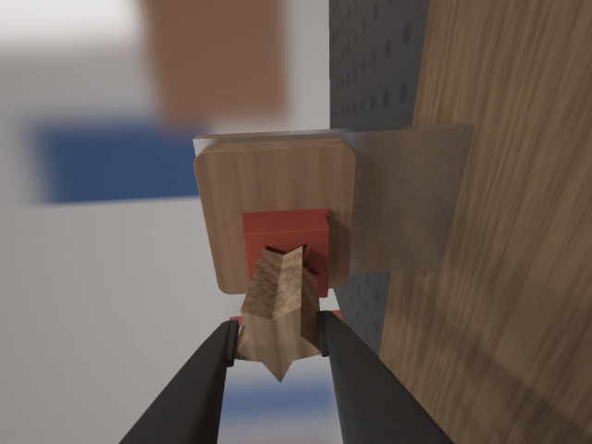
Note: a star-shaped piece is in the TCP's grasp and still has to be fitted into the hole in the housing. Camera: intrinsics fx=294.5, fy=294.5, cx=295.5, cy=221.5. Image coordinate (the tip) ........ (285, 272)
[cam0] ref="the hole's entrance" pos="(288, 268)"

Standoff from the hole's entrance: 5 mm
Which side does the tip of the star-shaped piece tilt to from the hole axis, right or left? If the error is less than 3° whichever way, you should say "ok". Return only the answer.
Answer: Right
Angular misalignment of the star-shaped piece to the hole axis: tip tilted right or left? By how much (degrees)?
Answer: 4.5° right
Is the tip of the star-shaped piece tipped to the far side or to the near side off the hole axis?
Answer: Far side
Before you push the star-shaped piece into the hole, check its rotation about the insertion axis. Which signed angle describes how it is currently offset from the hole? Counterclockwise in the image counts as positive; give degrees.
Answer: +3.2°
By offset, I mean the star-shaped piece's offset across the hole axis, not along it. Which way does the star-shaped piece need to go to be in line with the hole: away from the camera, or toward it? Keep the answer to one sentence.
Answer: It needs to go away from the camera.
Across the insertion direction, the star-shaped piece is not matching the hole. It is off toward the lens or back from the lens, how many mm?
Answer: Toward the lens, 1 mm.
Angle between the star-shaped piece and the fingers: 10.8°
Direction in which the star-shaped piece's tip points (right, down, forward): [0.03, -0.30, 0.95]
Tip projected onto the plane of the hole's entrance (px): (285, 266)
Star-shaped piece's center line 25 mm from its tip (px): (281, 299)
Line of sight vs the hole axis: 36.7°
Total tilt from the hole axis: 11.2°
